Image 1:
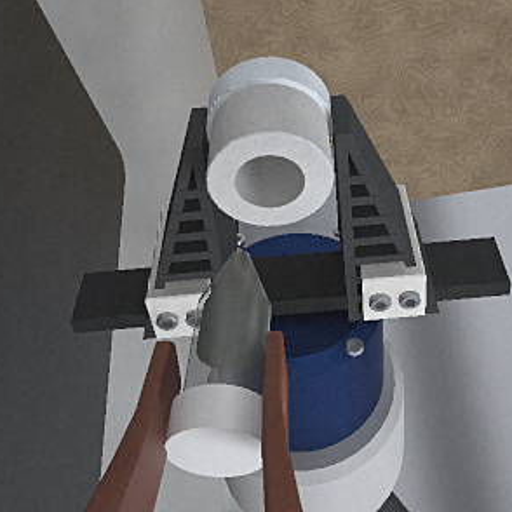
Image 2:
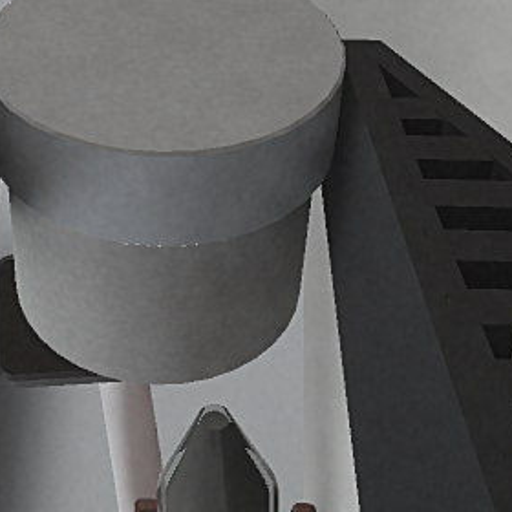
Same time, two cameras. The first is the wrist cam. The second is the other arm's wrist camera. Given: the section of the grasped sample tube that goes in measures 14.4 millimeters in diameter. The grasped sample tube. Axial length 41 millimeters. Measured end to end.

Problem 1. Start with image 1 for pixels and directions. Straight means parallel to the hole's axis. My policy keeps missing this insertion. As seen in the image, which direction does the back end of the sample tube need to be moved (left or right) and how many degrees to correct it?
Right, 4 degrees
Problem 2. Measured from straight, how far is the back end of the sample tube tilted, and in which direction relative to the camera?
3°, away from the camera
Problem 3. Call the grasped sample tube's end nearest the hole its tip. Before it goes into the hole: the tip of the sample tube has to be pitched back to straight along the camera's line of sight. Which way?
Away from the lens
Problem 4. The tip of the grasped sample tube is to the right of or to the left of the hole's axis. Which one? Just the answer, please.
left
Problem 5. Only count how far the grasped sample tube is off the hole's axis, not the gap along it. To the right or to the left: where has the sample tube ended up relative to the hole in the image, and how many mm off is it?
To the left, 6.1 mm
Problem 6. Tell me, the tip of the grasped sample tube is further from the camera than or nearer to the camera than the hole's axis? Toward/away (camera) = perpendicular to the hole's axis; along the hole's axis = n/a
further
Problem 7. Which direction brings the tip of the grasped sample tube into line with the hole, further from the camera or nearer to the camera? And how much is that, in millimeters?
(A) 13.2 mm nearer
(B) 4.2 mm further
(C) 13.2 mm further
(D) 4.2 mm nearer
D
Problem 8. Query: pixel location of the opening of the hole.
[269, 182]
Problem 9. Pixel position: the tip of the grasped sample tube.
[240, 255]
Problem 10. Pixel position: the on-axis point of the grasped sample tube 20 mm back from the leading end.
[230, 339]
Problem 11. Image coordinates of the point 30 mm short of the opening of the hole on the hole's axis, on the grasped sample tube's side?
[270, 287]
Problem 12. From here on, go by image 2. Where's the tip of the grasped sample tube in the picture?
[214, 416]
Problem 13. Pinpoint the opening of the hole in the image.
[157, 274]
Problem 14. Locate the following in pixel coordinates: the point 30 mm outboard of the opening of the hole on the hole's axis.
[154, 455]
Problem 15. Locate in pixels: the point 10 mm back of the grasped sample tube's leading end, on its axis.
[216, 475]
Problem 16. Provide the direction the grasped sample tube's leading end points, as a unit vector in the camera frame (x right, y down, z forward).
[-0.07, -0.85, -0.53]
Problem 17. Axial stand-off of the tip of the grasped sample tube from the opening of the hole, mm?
18.3 mm
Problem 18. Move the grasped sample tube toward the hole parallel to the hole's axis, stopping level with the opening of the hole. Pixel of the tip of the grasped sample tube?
[222, 299]
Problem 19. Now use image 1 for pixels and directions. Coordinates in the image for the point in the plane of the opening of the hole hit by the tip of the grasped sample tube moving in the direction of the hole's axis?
[243, 195]
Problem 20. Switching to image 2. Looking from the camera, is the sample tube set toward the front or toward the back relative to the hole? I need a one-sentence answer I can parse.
It is set toward the front.
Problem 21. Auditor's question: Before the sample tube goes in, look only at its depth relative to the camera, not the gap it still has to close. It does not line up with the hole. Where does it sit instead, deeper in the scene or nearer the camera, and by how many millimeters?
Nearer the camera, 3.1 mm
